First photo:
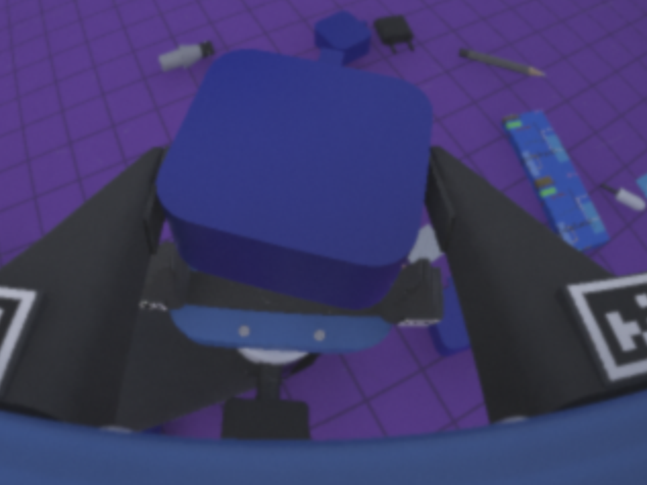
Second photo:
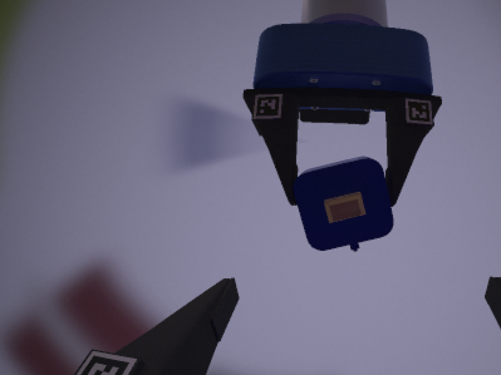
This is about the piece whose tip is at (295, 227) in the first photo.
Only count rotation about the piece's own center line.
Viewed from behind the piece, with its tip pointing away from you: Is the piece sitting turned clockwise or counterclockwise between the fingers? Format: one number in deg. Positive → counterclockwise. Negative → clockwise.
-15
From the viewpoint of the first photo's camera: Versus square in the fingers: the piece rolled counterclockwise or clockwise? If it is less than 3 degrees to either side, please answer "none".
clockwise
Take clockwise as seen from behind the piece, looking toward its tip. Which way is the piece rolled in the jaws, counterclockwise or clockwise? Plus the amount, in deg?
clockwise, 15 degrees
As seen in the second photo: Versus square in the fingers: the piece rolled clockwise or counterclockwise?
counterclockwise
